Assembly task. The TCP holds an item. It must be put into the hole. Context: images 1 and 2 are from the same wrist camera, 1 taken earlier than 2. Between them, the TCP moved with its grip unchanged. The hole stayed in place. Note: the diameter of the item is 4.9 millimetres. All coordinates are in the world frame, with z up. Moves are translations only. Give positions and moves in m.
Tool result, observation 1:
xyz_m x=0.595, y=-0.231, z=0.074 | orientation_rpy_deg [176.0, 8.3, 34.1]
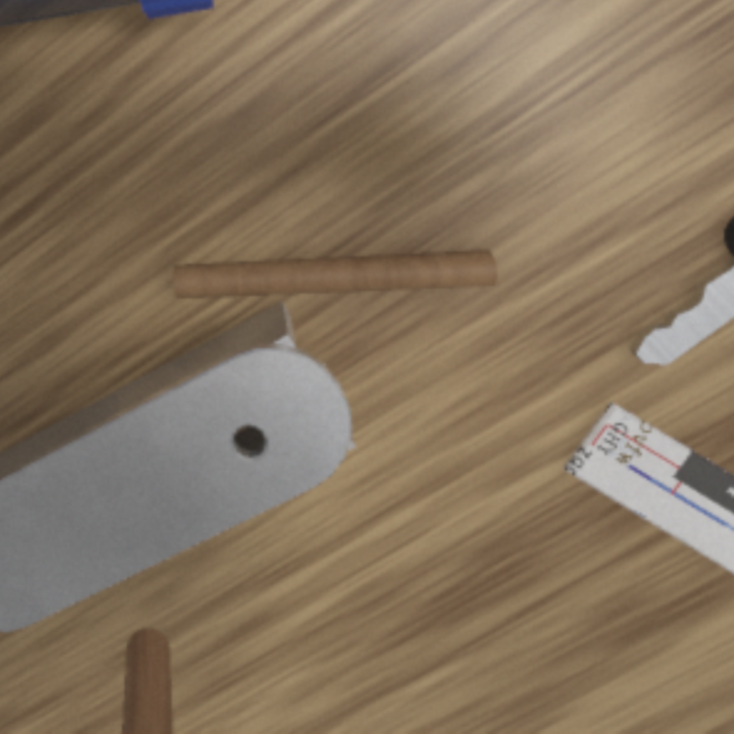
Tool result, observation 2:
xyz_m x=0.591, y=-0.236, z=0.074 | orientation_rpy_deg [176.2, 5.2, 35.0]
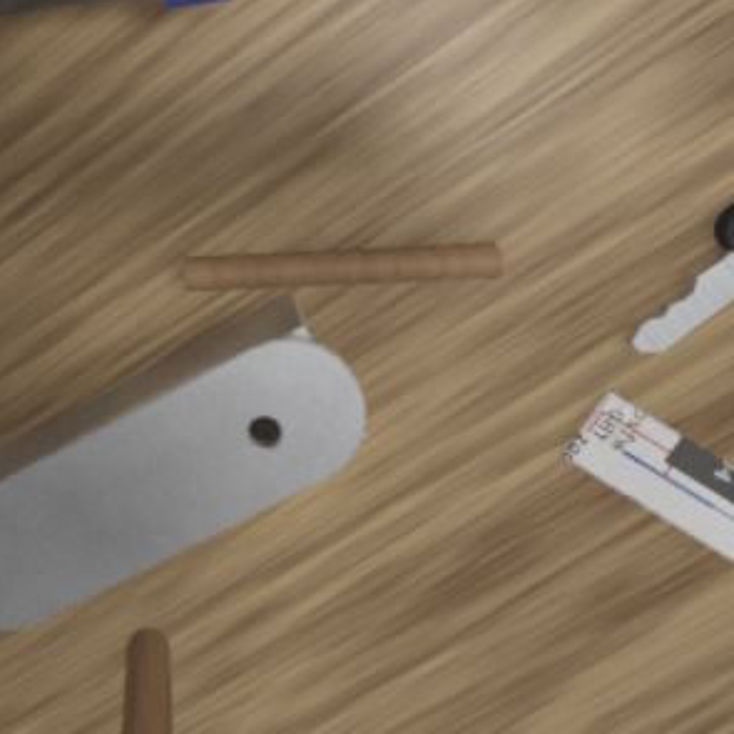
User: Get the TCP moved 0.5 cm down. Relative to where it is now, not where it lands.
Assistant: x=0.000, y=0.000, z=-0.005
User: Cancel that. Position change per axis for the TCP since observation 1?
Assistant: x=-0.004, y=-0.005, z=0.000
